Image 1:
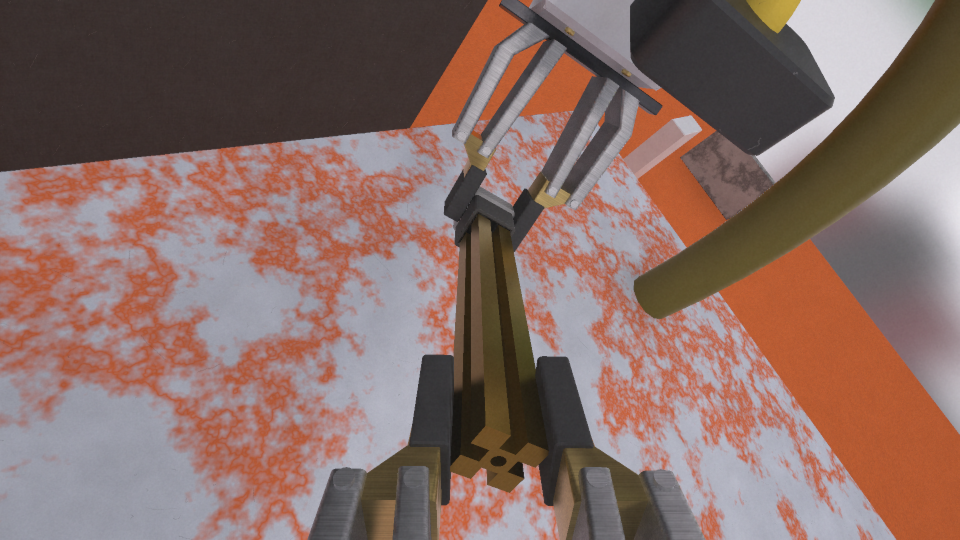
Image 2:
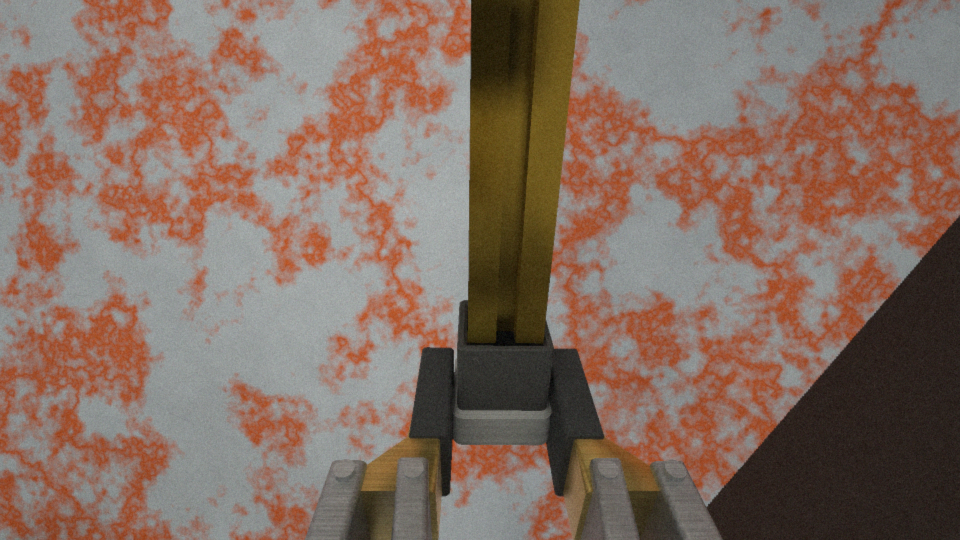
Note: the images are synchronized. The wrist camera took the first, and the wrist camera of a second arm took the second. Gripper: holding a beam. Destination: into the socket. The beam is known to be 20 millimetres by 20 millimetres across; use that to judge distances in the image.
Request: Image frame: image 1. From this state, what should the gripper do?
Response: It's lined up and straight, so guide it straight in.

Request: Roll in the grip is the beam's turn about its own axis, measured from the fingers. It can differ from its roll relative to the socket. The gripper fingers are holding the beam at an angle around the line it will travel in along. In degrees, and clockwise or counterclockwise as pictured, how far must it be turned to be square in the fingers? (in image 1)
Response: 29 degrees, counterclockwise
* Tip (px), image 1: (484, 237)
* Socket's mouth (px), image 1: (484, 237)
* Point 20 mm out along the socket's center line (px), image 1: (485, 253)
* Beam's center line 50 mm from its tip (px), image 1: (487, 284)
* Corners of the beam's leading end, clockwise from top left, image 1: (478, 213), (509, 231), (490, 259), (459, 243)
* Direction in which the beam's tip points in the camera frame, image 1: [-0.02, -0.49, 0.87]
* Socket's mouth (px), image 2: (503, 322)
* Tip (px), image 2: (503, 321)
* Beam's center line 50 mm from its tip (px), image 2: (512, 141)
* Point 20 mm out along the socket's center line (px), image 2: (506, 258)
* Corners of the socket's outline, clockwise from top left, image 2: (467, 303), (534, 304), (544, 344), (466, 343)
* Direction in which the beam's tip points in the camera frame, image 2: [-0.02, 0.90, 0.44]
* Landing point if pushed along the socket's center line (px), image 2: (503, 322)
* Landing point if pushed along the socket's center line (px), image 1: (484, 237)
